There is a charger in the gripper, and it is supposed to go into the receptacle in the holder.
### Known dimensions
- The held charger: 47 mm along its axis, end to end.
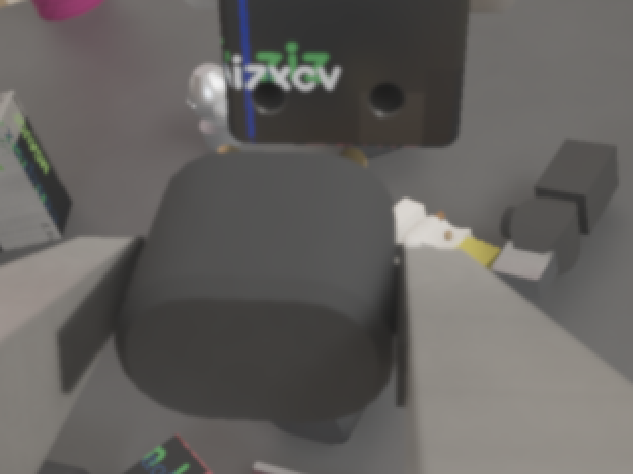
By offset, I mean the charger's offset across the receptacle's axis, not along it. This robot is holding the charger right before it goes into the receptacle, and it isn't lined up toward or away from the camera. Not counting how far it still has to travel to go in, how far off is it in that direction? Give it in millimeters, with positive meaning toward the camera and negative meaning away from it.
-6.0 mm
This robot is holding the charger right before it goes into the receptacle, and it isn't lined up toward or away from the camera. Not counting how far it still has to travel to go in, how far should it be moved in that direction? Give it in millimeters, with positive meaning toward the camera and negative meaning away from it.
+6.0 mm
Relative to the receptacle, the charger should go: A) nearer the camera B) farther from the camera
A
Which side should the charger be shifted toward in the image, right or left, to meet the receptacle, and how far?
Right, 4.1 mm
